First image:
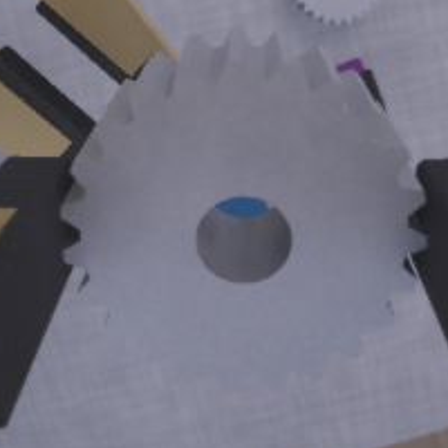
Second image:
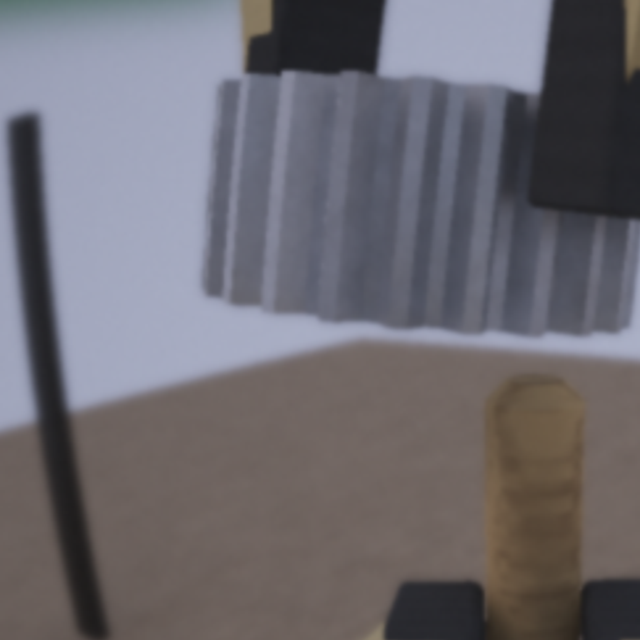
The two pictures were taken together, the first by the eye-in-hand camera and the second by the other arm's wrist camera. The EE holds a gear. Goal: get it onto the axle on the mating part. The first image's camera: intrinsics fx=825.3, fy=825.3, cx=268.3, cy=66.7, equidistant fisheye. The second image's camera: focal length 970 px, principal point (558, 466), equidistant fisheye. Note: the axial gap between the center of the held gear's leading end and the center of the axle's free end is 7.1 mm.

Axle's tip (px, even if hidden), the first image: (176, 215)
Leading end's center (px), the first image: (244, 180)
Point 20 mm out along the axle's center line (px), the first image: (173, 268)
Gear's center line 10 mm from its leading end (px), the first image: (244, 209)
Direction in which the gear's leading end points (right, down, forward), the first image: [-0.03, -0.22, 0.98]
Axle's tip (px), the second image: (535, 379)
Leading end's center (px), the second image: (416, 301)
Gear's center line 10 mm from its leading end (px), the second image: (426, 197)
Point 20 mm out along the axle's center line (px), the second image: (538, 165)
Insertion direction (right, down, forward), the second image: [-0.02, 0.96, 0.27]
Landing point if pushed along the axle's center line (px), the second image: (417, 374)
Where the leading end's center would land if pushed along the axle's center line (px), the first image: (240, 166)
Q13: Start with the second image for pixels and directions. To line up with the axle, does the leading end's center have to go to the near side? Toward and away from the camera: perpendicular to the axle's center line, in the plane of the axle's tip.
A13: Yes
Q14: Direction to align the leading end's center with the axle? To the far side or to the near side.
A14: Near side
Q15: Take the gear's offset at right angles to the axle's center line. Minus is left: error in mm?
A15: -11.3 mm
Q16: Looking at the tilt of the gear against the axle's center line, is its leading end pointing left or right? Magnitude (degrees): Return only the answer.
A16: 5.7° left
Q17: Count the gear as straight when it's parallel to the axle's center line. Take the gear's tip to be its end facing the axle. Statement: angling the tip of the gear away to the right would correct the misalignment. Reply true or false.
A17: true
